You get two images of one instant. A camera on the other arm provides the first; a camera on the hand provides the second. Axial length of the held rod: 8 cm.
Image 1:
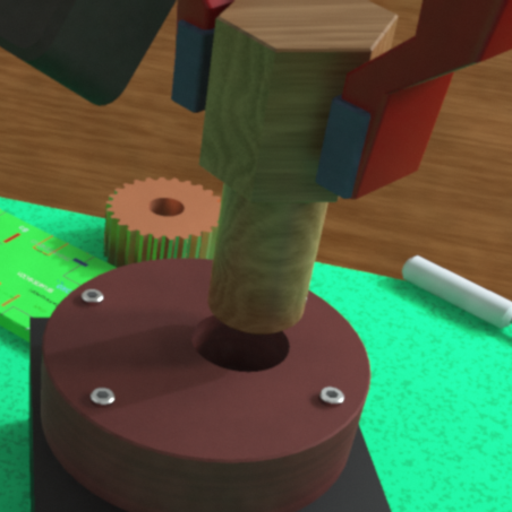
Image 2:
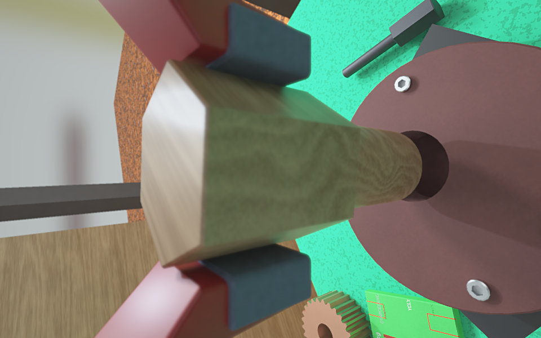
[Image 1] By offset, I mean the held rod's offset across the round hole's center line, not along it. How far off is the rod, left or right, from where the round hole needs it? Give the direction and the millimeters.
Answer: 2.0 mm right
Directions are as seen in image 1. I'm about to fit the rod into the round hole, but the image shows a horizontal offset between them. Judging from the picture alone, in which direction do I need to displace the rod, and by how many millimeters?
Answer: Left, 2.0 mm.
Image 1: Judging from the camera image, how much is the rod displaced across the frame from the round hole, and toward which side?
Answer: 2.0 mm toward the right
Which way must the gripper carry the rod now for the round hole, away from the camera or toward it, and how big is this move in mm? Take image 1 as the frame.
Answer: Toward the camera, 2.5 mm.
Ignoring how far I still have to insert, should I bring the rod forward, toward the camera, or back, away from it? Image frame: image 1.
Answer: I should bring it forward.
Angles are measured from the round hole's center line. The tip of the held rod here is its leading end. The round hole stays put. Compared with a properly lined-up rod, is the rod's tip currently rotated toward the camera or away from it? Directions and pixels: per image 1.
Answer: The tip is rotated 2° away from the camera.
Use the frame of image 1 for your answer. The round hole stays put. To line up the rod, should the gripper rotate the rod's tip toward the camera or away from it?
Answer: Rotate the tip 2° toward the camera.
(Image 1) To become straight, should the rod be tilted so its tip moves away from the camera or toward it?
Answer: It should be tilted so its tip moves toward the camera.
